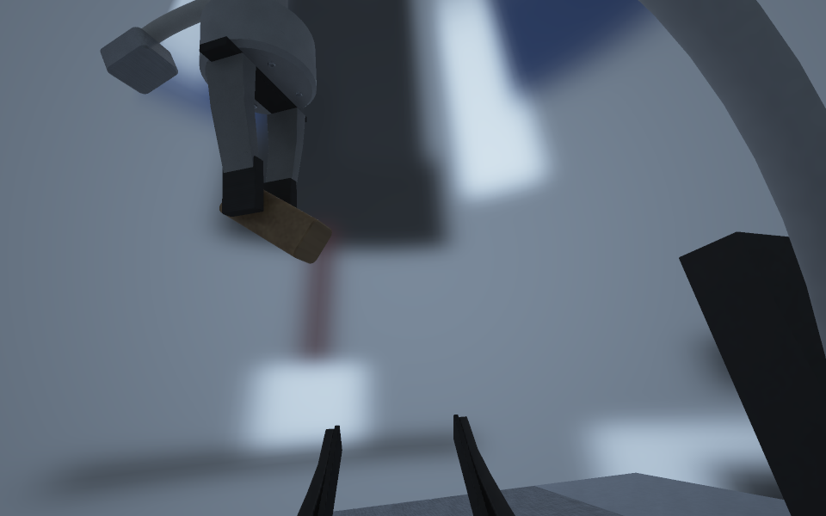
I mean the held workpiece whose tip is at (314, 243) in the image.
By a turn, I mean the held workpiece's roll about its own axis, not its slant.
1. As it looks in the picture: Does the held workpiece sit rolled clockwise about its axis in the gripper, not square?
Yes

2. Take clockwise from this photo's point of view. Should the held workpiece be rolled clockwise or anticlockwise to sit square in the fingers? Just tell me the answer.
Anticlockwise

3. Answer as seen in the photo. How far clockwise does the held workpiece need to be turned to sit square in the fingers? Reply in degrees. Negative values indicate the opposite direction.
-5.2
